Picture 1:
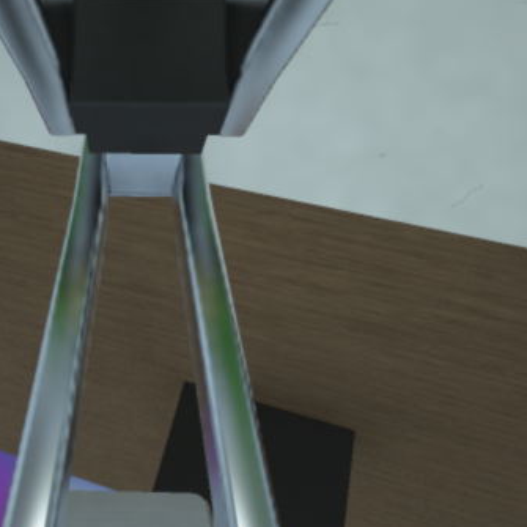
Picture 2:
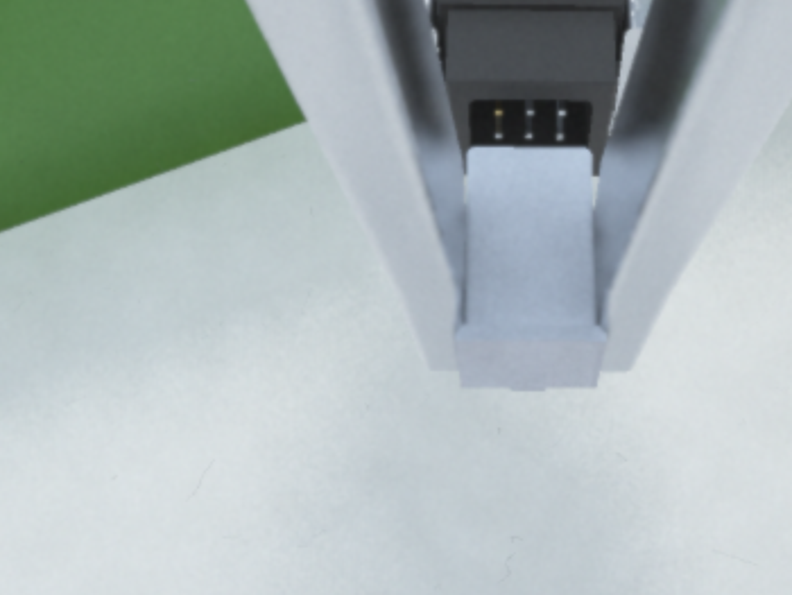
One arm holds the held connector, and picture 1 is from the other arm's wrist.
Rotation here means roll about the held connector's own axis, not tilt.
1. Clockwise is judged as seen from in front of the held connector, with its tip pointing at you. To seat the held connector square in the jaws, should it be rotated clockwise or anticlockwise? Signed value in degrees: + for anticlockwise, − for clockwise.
0
